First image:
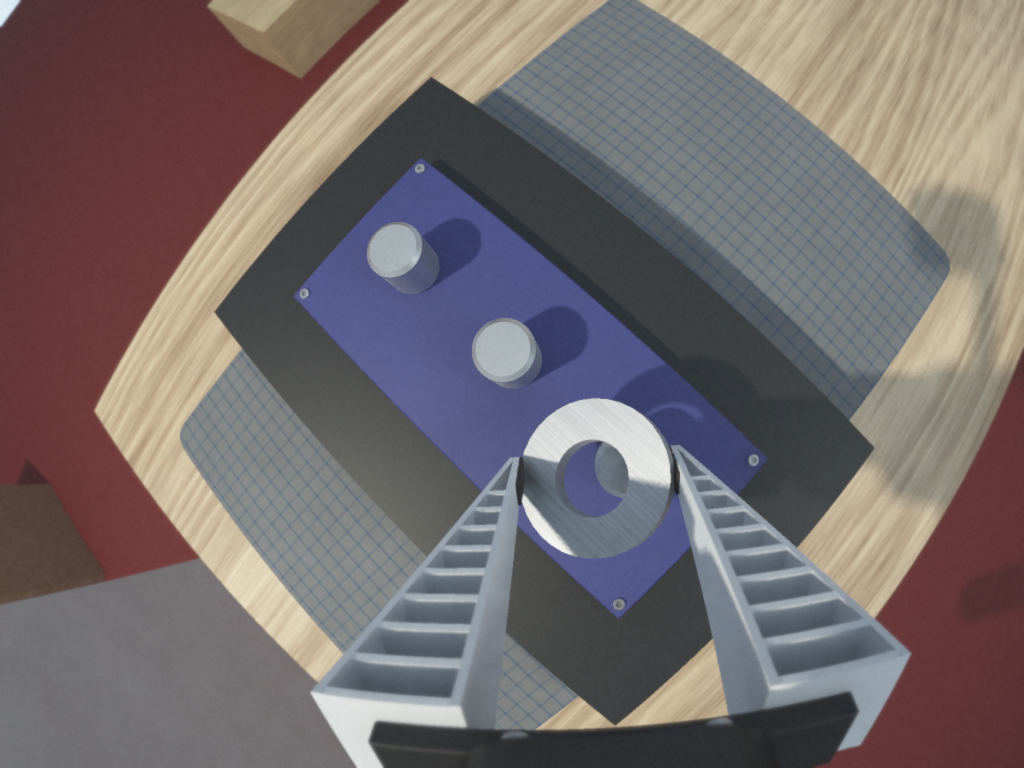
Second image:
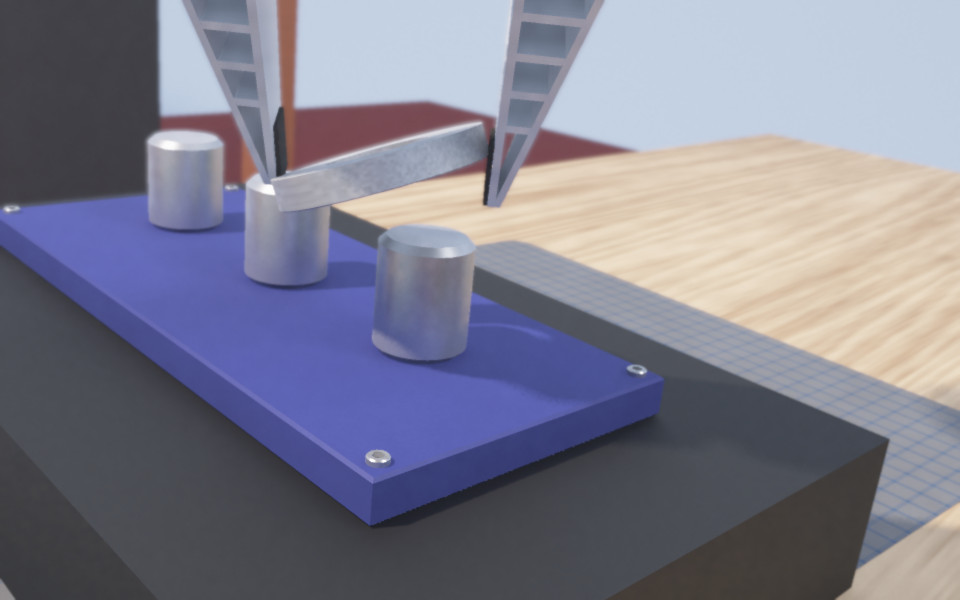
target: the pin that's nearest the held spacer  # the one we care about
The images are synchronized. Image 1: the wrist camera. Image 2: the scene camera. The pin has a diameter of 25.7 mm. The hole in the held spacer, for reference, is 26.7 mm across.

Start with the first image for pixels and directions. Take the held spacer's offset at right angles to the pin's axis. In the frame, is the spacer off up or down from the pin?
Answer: down

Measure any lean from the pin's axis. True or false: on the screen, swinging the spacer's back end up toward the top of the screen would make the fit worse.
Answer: True

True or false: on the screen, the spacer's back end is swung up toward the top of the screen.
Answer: True

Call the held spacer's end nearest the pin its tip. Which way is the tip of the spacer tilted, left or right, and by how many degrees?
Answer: Right, 20 degrees

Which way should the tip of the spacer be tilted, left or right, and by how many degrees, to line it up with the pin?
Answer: Left, 20 degrees

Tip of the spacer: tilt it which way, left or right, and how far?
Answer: 20° to the left

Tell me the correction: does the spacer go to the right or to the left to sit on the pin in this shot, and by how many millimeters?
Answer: To the right, 11.4 millimeters
